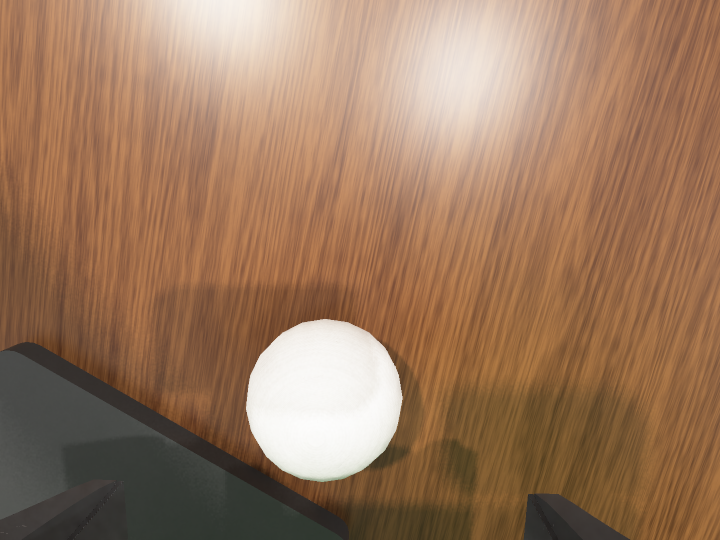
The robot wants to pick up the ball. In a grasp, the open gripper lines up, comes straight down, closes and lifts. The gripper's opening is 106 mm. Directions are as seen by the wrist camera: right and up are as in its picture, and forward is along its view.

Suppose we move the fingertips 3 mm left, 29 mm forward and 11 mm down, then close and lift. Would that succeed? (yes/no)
no

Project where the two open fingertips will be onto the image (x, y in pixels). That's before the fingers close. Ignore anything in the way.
(165, 493) and (481, 503)

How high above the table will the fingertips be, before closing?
33 mm

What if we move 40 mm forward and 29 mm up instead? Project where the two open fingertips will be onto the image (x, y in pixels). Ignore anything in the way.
(186, 366) and (481, 374)

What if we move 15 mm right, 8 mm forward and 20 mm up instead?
(195, 424) and (568, 435)

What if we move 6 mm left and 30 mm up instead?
(104, 396) and (502, 407)

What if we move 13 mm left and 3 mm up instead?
(79, 497) and (476, 510)

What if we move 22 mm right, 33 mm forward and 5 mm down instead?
(242, 469) and (551, 479)

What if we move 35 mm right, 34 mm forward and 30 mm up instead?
(281, 368) and (588, 376)

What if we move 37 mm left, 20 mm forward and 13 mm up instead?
(44, 431) and (382, 441)
